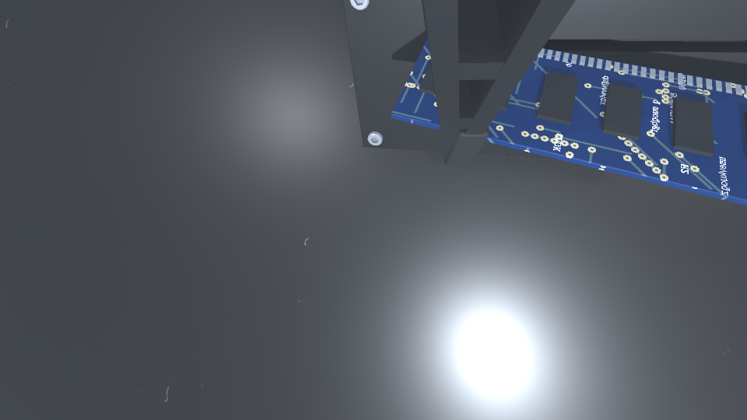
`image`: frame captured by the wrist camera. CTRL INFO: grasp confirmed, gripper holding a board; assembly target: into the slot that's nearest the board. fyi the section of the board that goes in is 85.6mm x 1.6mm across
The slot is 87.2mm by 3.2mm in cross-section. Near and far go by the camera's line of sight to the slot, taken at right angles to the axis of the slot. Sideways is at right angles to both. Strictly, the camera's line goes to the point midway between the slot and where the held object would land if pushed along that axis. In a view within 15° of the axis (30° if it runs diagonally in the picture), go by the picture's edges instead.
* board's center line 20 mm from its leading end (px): [587, 115]
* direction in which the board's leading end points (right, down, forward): [0.36, -0.82, 0.45]
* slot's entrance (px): [588, 45]
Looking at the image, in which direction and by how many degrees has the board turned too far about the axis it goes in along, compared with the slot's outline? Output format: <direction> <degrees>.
clockwise 5
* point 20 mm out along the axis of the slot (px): [601, 84]
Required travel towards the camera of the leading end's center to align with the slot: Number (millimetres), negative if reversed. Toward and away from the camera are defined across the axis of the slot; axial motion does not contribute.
-0.1
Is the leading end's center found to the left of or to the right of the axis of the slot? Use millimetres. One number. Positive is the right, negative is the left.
0.5
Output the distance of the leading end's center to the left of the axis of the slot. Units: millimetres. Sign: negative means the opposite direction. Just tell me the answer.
-0.5
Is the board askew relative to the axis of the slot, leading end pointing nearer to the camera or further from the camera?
nearer
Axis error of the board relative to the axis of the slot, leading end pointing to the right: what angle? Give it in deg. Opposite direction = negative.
14
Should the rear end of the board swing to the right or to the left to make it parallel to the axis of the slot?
right
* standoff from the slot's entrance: 8.8 mm
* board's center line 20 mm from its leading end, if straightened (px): [611, 105]
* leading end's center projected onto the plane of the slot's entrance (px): [590, 44]
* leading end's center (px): [595, 60]
